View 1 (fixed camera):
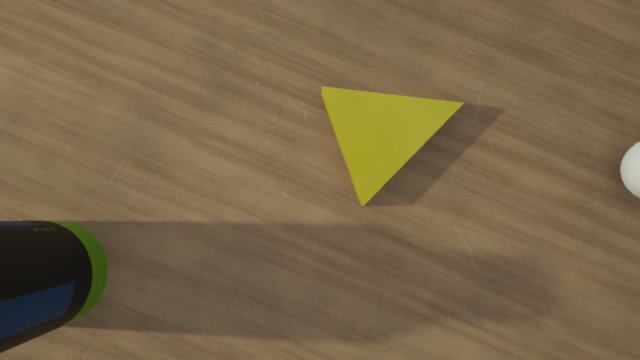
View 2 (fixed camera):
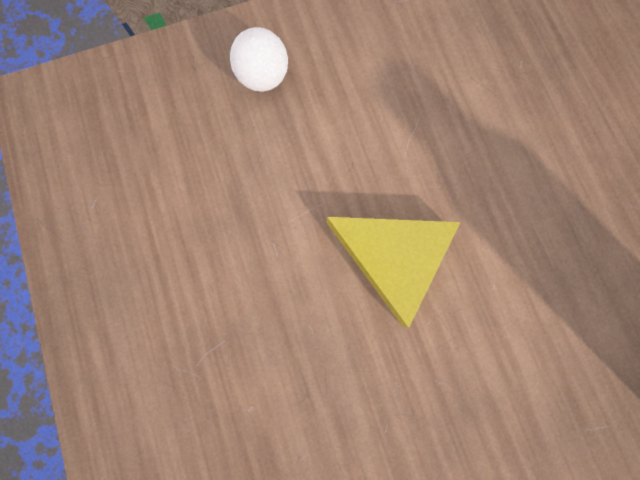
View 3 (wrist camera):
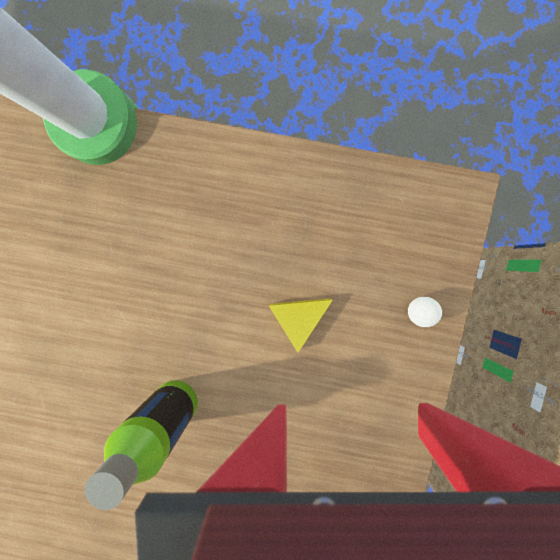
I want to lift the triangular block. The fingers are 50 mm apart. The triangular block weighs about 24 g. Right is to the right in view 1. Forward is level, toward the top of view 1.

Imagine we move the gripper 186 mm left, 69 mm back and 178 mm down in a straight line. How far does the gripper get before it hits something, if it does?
About 180 mm
